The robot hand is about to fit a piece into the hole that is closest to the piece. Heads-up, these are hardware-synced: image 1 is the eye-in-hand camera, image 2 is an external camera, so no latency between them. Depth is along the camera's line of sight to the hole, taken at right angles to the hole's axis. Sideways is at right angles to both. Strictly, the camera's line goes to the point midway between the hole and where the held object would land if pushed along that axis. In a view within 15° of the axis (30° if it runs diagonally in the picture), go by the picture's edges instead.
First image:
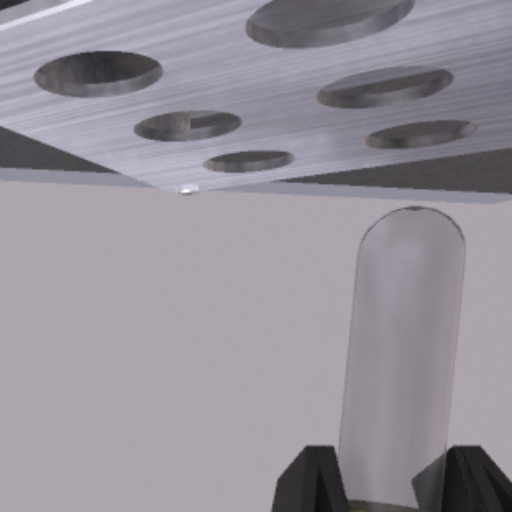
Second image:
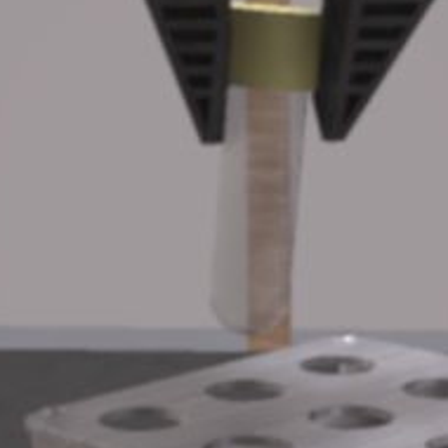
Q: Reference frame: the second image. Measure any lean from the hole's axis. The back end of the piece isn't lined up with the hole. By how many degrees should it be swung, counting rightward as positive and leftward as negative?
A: -5°
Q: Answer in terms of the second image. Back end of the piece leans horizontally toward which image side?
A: Right
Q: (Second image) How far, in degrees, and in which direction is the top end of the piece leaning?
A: 5° to the right
